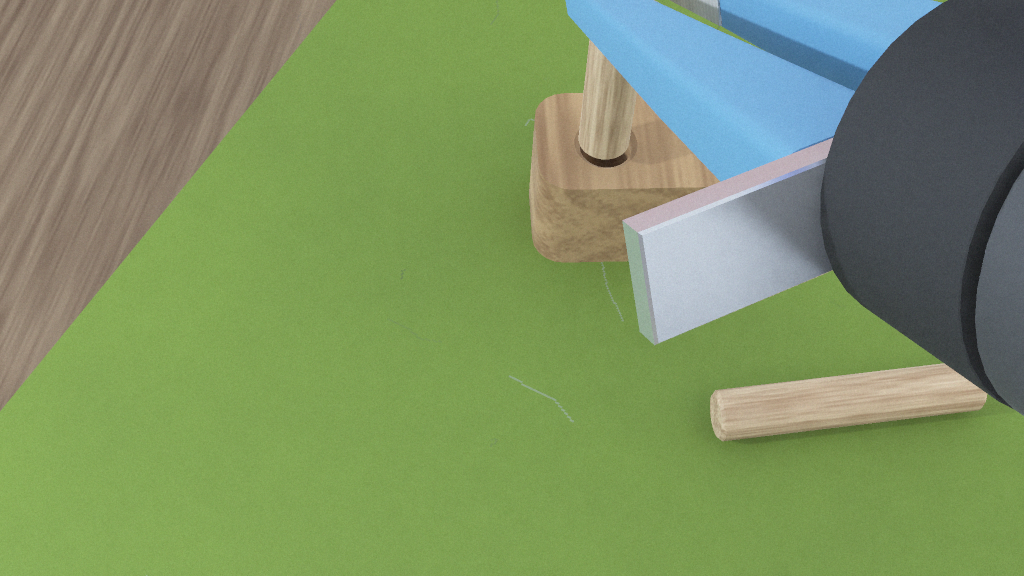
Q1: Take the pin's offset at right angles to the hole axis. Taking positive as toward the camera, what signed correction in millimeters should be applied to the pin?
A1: -5 mm
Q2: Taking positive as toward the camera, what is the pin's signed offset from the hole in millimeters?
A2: +5 mm
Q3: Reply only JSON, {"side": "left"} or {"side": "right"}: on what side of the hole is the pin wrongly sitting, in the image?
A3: {"side": "left"}
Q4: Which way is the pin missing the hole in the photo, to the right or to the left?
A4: It's missing it to the left.
